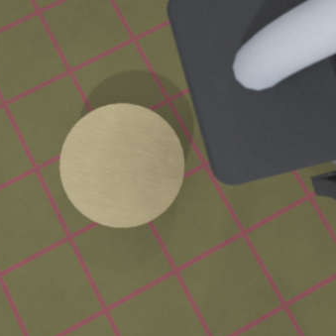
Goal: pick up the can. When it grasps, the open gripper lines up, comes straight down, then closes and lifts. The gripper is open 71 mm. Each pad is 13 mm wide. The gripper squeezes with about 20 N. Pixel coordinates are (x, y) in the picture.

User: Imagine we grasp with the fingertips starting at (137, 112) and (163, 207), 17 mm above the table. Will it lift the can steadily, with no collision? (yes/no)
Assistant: no
